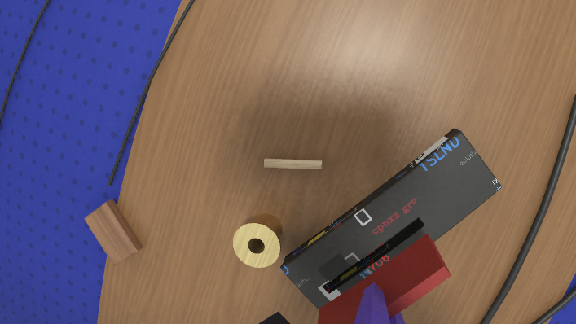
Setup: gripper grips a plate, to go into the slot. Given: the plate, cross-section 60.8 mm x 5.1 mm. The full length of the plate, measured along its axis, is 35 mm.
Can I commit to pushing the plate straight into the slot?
Yes. It's lined up and straight, so guide it straight in.
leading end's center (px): (375, 276)
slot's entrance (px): (372, 257)
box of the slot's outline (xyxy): [321, 217, 425, 293]
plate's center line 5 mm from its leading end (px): (375, 281)
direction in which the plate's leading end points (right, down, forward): [-0.03, -0.02, 1.00]
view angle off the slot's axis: 24 degrees
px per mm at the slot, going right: 2.0
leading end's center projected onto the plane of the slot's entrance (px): (372, 257)
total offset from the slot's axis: 0 mm
